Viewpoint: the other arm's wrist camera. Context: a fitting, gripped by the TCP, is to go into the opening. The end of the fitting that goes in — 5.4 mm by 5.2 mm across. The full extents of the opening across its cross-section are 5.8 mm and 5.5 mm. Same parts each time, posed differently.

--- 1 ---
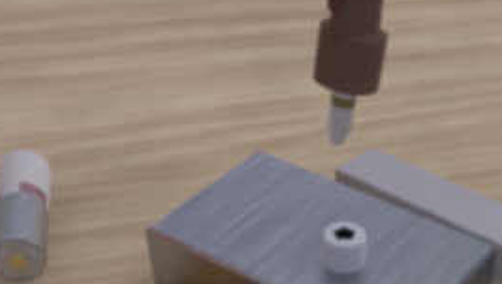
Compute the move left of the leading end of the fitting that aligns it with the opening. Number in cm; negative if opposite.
-0.18
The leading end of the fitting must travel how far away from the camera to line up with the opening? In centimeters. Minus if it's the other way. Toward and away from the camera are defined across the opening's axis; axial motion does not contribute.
-0.11
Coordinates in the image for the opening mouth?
(344,233)

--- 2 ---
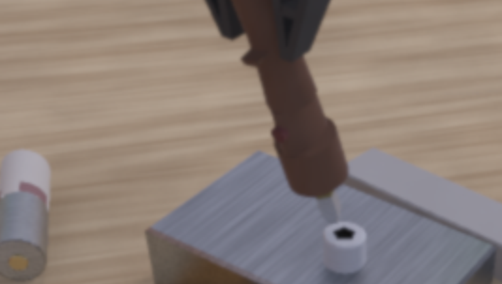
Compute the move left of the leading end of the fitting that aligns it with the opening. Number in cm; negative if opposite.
-0.25
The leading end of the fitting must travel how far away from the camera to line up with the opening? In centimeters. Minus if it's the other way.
-0.15
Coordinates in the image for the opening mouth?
(344,233)

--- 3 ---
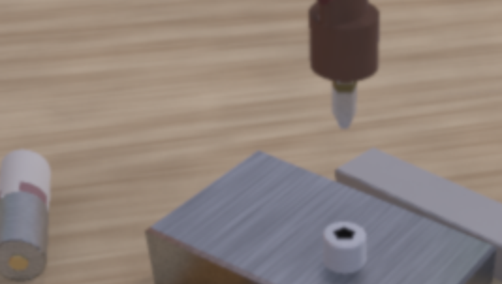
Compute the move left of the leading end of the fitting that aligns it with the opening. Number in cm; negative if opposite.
0.00
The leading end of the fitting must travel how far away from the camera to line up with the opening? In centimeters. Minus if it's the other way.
0.00
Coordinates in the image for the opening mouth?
(344,233)

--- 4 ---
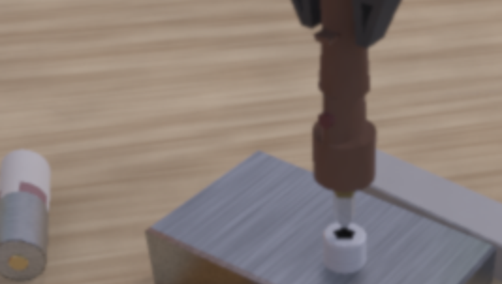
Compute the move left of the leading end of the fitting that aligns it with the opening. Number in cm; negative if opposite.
0.00
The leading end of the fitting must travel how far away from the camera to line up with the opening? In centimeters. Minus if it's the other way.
0.00
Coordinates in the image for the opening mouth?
(344,233)

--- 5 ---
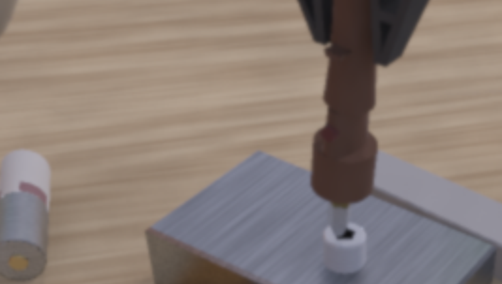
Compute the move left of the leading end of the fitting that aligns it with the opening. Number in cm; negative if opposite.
-0.16
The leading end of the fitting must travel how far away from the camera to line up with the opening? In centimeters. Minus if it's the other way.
0.26
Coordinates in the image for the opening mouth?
(344,233)

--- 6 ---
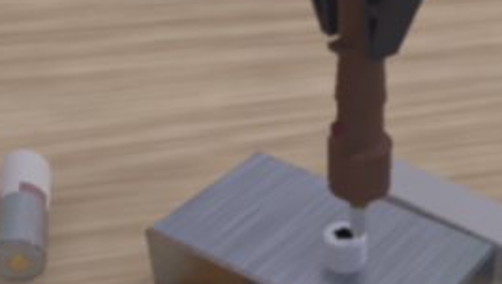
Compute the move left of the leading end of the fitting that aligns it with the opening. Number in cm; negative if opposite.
0.34
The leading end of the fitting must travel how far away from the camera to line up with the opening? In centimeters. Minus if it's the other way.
0.28
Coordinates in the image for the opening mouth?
(344,233)

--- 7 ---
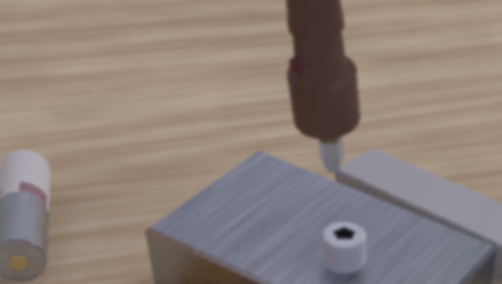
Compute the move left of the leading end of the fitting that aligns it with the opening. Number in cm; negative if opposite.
-0.25
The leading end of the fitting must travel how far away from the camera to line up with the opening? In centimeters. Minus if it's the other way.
0.25
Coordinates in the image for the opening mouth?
(344,233)

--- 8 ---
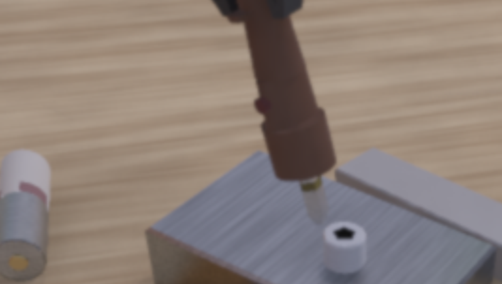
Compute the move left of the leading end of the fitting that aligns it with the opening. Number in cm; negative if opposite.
-0.57
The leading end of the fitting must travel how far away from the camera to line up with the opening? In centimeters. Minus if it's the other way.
0.36
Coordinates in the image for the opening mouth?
(344,233)
